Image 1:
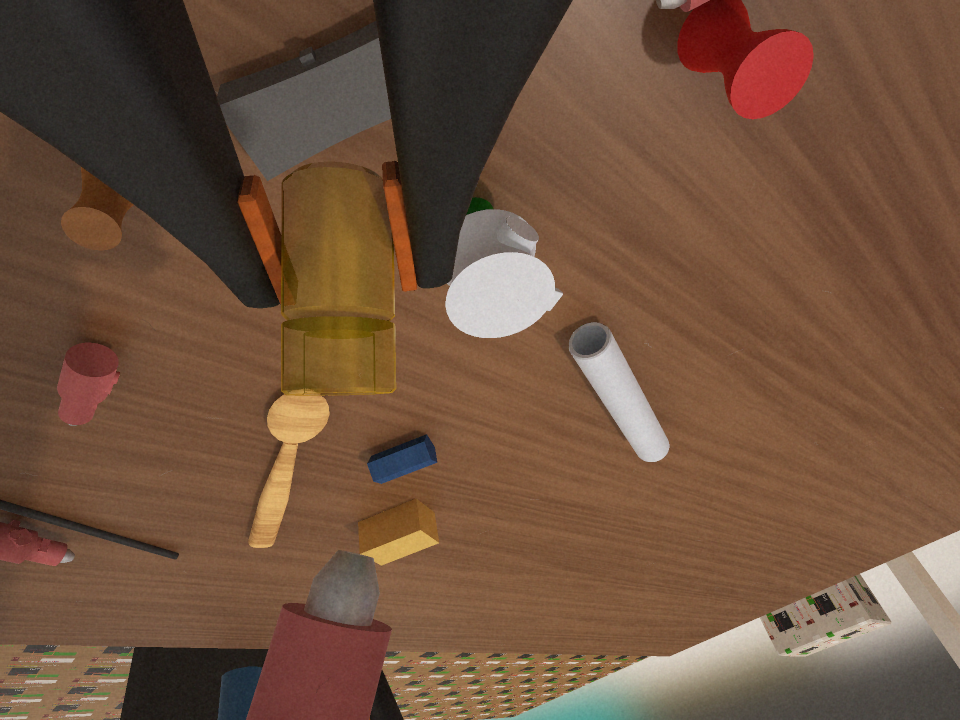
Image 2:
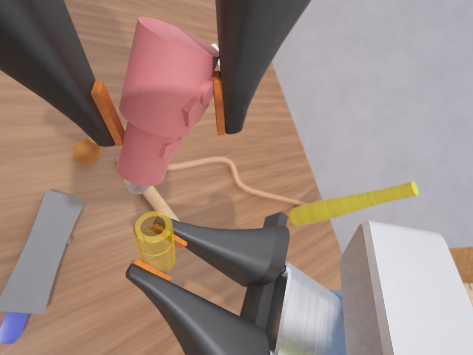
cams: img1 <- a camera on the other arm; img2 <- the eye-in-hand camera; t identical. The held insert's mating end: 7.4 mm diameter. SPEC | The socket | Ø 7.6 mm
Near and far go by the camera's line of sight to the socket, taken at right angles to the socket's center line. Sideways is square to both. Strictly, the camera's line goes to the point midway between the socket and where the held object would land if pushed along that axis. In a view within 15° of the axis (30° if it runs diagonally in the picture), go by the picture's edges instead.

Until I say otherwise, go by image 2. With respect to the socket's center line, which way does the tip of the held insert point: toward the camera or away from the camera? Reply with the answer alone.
toward
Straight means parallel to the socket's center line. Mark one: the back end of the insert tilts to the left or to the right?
right
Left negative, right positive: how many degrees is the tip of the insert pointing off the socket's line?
-20.3°
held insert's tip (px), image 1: x=356, y=553
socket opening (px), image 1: x=340, y=393
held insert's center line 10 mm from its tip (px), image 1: x=327, y=652
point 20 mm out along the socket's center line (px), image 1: x=341, y=582
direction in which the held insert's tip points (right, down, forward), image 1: [0.22, -0.92, 0.33]
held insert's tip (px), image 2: x=135, y=189
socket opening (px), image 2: x=153, y=225
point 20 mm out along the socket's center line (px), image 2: x=145, y=183
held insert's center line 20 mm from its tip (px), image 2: x=154, y=126
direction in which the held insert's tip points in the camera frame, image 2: [-0.41, 0.76, 0.51]
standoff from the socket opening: 18 mm
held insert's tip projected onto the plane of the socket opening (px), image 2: x=143, y=226
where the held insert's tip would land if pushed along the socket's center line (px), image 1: x=354, y=394
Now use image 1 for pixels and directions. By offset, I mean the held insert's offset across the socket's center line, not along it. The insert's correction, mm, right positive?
-2 mm
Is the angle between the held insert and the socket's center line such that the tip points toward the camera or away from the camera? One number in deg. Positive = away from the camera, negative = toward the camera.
11.4
